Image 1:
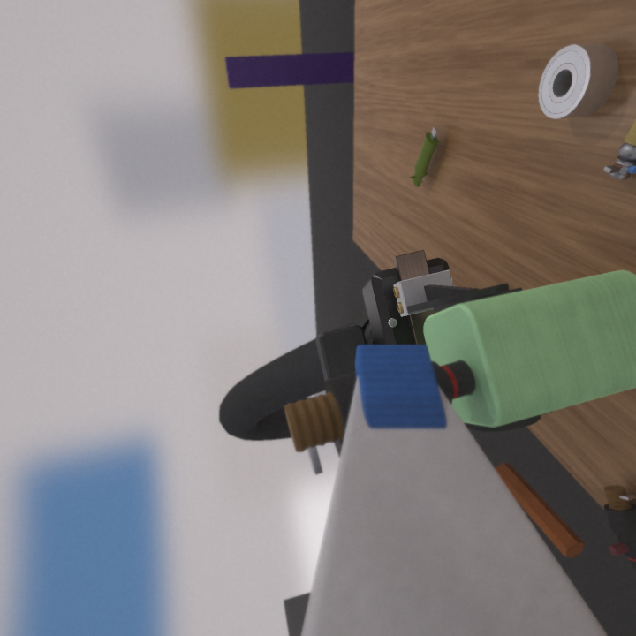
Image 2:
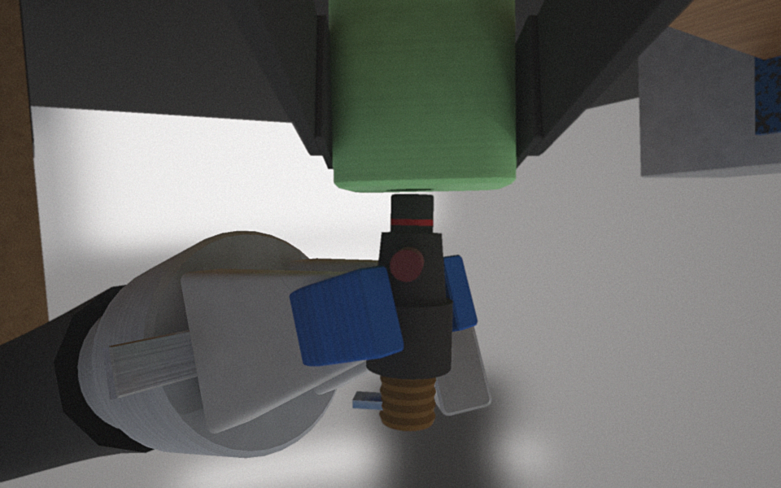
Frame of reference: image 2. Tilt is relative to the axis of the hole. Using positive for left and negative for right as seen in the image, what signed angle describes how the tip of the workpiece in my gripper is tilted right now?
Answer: -2°

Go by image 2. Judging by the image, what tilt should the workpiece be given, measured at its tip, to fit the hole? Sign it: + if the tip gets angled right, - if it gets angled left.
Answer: -2°

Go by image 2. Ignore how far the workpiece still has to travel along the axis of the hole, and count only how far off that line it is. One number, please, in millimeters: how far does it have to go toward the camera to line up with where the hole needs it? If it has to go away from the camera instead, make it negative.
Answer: +2.5 mm

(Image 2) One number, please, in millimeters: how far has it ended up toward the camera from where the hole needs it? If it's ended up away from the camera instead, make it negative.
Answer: -2.5 mm

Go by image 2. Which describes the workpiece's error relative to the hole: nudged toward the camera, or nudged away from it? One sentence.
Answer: It's nudged away from the camera.
